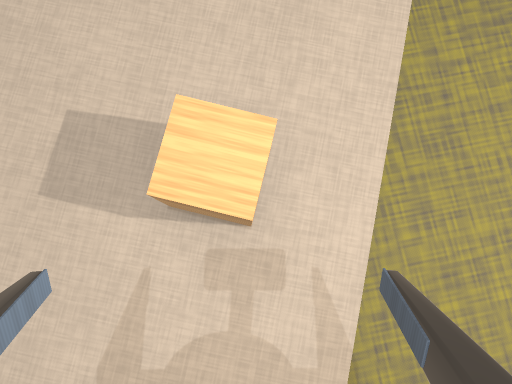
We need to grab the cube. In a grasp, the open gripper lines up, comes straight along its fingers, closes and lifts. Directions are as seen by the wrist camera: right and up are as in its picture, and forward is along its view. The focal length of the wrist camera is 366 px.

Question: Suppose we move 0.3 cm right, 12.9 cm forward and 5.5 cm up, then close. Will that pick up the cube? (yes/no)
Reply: yes
